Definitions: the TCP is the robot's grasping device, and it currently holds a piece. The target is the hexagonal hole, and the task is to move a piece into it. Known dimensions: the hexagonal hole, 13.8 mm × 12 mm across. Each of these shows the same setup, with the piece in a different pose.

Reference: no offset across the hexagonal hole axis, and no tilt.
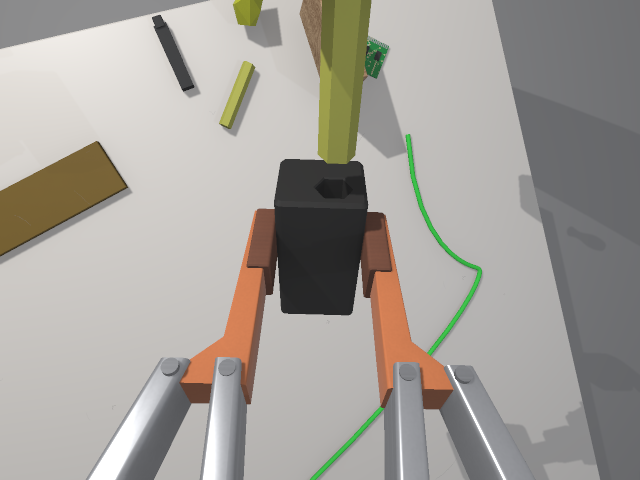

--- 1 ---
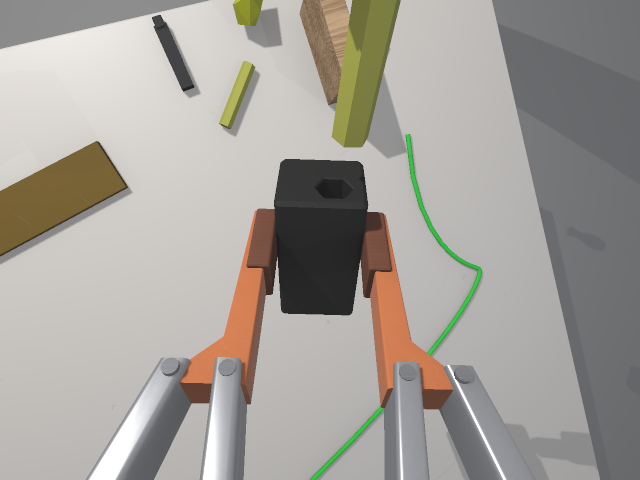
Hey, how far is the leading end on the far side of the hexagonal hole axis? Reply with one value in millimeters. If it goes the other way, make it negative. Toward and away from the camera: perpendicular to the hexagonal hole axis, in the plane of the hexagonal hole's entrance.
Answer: 4.9
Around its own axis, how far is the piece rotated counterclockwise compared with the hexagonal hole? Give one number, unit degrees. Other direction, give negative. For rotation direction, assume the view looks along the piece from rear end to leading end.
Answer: 9
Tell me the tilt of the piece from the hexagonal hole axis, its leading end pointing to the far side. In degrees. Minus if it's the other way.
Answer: 8
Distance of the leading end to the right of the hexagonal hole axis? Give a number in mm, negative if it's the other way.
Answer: 4.0
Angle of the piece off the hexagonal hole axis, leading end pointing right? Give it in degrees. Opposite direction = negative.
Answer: -5
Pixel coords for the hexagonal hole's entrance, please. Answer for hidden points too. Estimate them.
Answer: x=334, y=187
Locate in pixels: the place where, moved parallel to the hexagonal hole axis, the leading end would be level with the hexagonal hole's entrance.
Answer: x=345, y=180
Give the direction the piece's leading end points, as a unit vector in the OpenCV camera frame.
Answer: [-0.10, 0.62, 0.78]
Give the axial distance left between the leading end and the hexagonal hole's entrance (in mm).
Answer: 17.7 mm

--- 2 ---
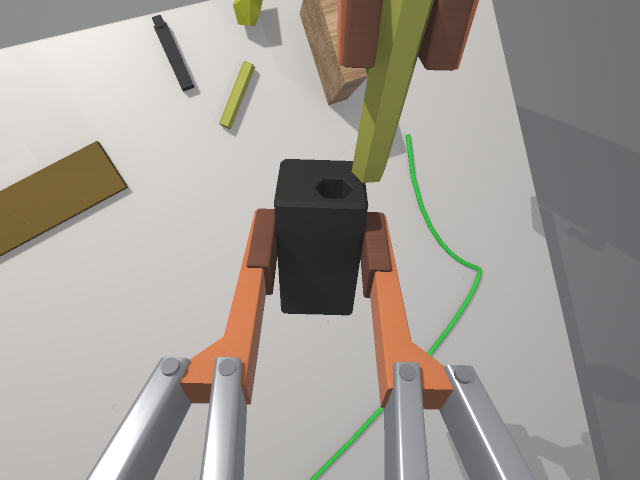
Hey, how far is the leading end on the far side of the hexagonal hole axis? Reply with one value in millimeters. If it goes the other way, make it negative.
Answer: 8.8
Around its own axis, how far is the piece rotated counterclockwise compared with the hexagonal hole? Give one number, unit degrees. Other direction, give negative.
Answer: 8
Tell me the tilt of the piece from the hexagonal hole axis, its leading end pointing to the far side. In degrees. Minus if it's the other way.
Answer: 19
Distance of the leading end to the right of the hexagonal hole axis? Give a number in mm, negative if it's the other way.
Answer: 11.7
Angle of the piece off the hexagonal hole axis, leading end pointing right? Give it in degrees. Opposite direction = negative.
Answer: -2
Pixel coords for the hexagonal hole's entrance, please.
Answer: x=334, y=187
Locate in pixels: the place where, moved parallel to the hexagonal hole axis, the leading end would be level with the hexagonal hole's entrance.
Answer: x=367, y=176
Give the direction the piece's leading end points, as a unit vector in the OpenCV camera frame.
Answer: [-0.03, 0.47, 0.88]
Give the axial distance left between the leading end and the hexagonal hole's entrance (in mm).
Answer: 2.9 mm

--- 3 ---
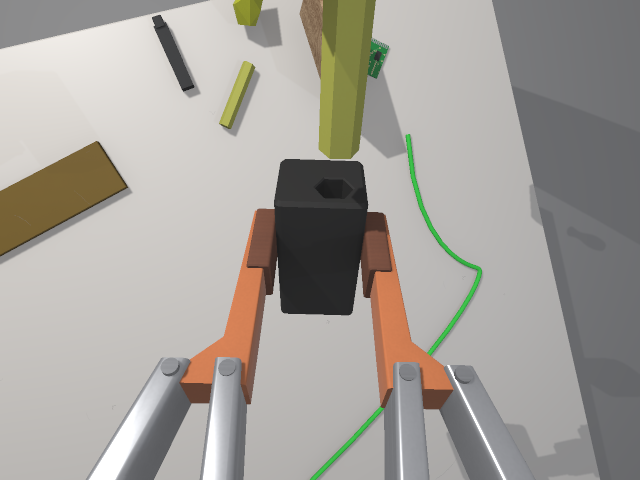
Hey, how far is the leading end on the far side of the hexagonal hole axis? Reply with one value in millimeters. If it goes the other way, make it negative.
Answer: -7.5
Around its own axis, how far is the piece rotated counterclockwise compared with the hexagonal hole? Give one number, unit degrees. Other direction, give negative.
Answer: 2
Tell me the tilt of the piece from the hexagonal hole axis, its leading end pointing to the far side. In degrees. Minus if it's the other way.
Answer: 0
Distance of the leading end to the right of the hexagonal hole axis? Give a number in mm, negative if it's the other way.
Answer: 0.7
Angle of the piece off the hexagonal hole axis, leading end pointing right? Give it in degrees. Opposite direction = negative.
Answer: 0
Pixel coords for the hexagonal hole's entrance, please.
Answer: x=334, y=187
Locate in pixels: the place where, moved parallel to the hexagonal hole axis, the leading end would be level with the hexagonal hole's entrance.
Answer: x=335, y=200
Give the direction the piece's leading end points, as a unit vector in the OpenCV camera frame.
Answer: [-0.03, 0.73, 0.68]
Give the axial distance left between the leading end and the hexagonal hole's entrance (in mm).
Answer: 19.6 mm

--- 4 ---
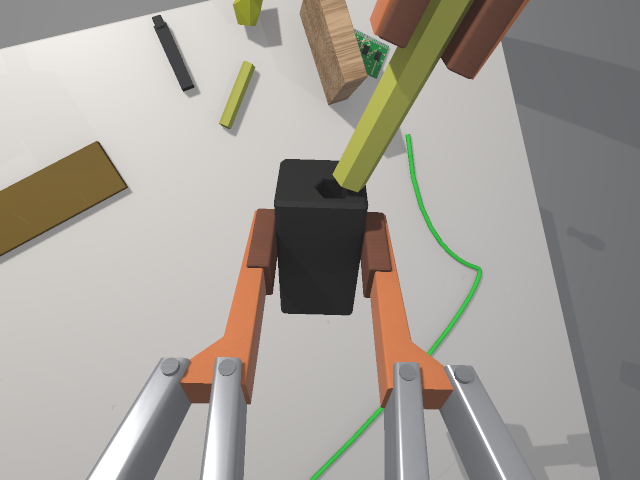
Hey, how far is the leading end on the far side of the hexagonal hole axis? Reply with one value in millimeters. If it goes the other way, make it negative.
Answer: 0.5
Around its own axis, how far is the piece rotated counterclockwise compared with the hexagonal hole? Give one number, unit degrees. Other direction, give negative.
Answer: 0
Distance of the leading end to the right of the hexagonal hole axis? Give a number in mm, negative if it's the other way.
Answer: 5.0
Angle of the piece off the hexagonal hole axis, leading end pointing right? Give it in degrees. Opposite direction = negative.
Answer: -20
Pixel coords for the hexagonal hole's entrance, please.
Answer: x=334, y=187
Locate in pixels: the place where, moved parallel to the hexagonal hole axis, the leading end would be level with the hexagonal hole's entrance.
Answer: x=348, y=187
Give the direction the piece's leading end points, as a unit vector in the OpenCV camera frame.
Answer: [-0.37, 0.67, 0.64]
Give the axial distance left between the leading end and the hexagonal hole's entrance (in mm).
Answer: 3.2 mm

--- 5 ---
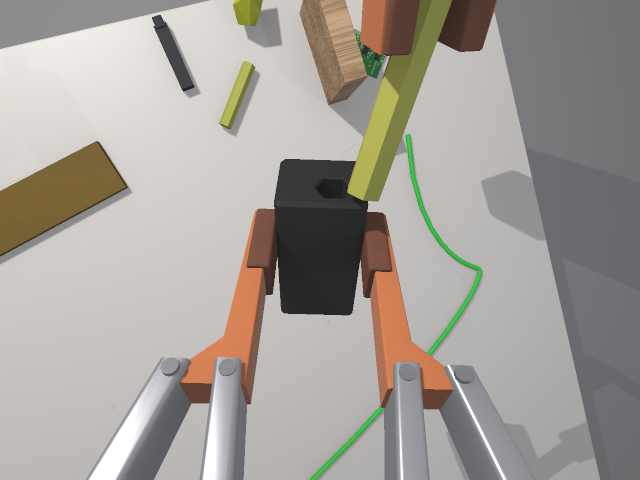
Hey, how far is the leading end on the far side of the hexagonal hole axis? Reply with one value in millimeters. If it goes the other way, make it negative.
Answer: -5.5
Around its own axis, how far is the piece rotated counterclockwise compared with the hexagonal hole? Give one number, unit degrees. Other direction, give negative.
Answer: 23
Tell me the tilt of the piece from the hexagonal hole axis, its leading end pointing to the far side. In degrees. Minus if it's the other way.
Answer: -16
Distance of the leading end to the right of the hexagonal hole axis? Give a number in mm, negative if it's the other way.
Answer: 10.3
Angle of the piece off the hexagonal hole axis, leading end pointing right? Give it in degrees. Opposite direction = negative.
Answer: -12
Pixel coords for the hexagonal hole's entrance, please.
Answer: x=334, y=187
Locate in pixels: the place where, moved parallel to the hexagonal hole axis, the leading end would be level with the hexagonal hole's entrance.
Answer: x=362, y=199
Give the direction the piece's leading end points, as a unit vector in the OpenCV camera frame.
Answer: [-0.26, 0.85, 0.46]
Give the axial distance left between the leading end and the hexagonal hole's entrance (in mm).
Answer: 2.3 mm

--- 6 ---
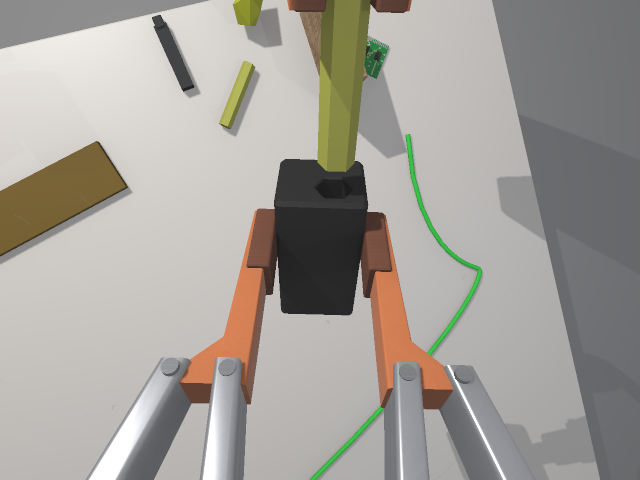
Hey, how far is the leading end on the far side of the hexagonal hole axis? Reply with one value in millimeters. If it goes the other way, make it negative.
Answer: 0.0
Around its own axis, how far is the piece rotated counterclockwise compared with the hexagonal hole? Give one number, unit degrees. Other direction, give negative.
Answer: 0
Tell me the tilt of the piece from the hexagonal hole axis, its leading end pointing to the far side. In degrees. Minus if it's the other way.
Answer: 0
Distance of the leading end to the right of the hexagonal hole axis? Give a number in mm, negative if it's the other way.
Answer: 0.0
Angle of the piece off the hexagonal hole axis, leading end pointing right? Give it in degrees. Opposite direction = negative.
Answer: 0
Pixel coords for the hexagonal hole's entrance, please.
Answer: x=334, y=187
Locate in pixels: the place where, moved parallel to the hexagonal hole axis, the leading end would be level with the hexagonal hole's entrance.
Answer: x=334, y=187
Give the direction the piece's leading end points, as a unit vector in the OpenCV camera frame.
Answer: [-0.03, 0.73, 0.68]
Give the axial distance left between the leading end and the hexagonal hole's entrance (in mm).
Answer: 10.4 mm

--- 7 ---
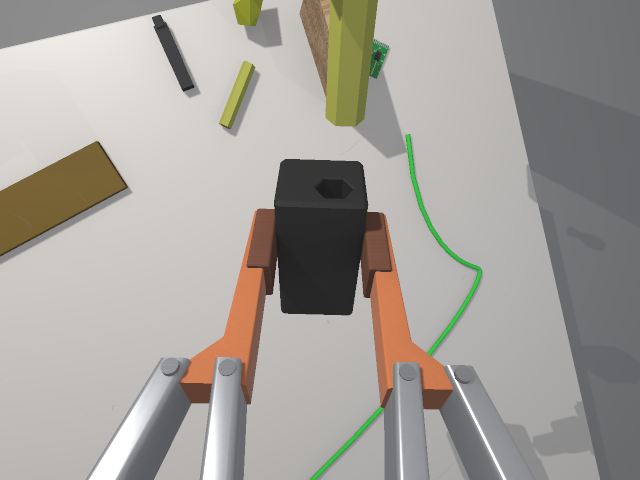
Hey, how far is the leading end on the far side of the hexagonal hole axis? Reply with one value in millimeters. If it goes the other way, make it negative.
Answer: 4.3
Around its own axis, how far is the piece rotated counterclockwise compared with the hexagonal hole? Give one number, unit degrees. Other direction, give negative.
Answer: 0
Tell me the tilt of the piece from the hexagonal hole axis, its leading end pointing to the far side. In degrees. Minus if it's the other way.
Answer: 0
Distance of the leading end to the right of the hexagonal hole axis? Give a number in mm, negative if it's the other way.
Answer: 1.9
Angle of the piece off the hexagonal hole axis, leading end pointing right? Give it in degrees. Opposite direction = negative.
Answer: 0
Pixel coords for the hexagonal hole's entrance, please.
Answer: x=334, y=187
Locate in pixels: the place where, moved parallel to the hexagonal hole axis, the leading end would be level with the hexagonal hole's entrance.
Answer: x=339, y=181
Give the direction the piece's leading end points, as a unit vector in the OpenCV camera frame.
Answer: [-0.03, 0.73, 0.68]
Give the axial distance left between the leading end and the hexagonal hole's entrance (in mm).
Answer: 24.3 mm
